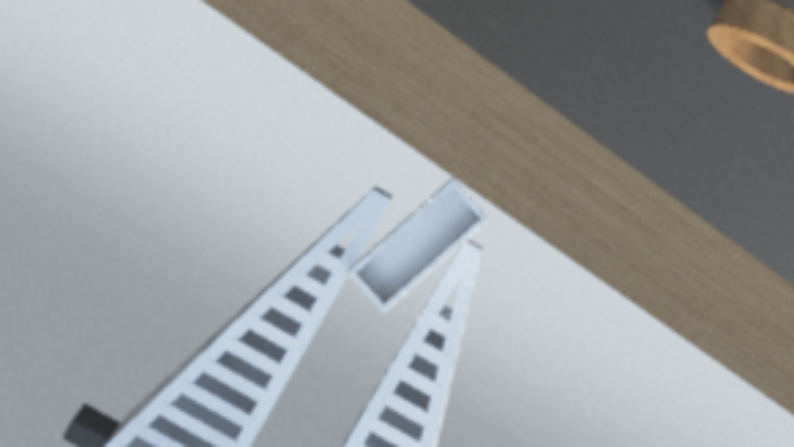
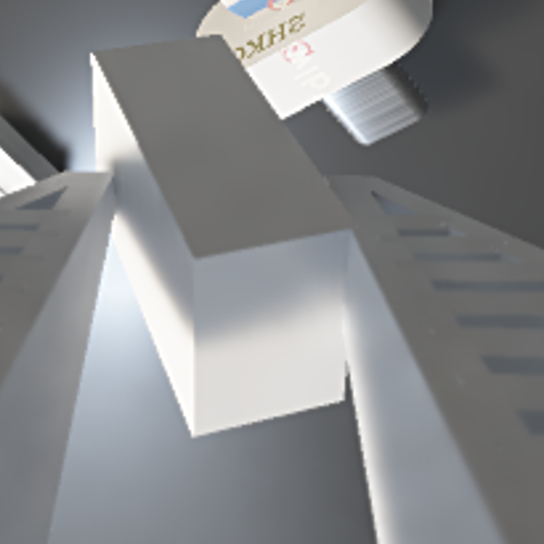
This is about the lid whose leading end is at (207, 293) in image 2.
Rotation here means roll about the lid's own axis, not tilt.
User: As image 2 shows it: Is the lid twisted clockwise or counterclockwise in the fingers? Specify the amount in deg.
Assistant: 19° counterclockwise

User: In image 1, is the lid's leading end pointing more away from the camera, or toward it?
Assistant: toward
